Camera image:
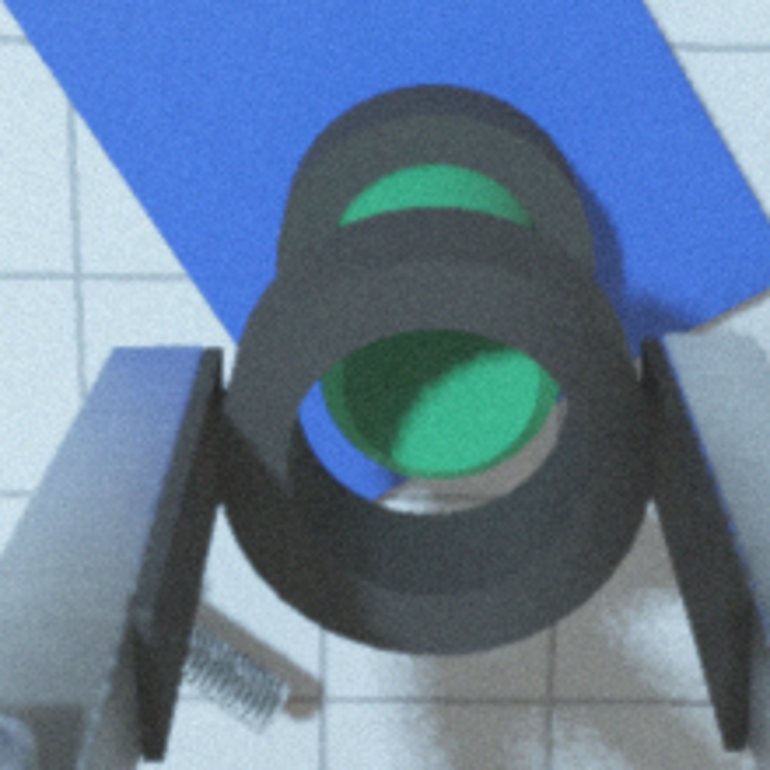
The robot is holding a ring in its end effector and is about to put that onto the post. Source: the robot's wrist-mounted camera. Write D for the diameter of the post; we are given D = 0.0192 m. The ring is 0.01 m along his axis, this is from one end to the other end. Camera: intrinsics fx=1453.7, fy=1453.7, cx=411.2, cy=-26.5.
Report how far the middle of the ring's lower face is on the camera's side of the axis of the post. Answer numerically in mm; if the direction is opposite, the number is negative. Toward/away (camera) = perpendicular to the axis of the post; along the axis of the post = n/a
2.7
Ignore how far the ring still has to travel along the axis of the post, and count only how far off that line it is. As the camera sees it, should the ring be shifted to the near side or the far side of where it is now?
the far side
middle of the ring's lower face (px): (432, 392)
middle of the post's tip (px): (440, 383)
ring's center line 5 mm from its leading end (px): (434, 428)
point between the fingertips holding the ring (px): (433, 399)
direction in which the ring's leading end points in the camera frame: [0.00, -0.22, 0.97]
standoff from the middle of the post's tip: 6.1 mm
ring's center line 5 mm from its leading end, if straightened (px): (434, 428)
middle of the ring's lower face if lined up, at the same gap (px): (442, 425)
